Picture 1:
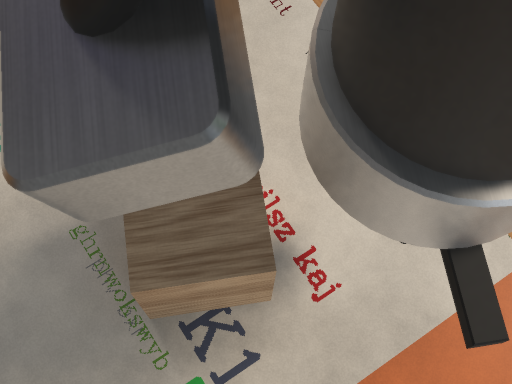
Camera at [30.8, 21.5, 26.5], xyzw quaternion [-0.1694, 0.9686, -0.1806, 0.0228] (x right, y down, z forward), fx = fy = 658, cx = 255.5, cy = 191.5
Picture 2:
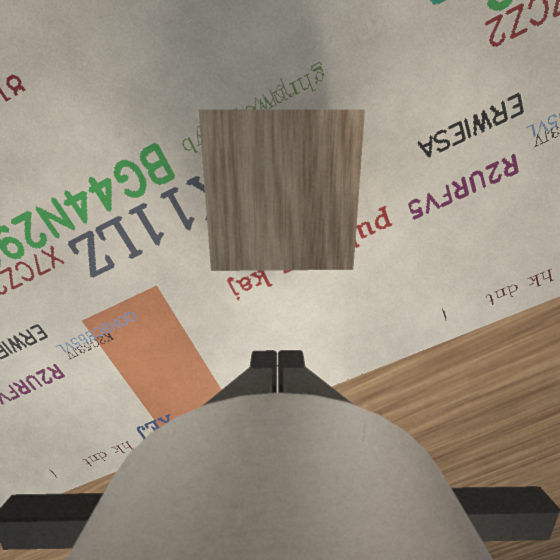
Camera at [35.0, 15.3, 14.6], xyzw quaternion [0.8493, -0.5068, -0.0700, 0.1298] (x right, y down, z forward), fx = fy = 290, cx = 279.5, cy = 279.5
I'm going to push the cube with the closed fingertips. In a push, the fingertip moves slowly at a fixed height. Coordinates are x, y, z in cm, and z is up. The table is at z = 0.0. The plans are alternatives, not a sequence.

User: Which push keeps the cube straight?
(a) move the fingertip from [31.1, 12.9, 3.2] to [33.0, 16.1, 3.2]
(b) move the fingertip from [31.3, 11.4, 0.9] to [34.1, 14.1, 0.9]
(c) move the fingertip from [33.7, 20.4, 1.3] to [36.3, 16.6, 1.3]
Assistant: (b)

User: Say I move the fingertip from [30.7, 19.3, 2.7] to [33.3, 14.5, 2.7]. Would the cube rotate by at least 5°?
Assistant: Yes

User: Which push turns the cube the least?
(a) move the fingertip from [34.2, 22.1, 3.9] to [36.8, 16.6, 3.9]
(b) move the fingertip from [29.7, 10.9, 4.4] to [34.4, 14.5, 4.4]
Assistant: (b)
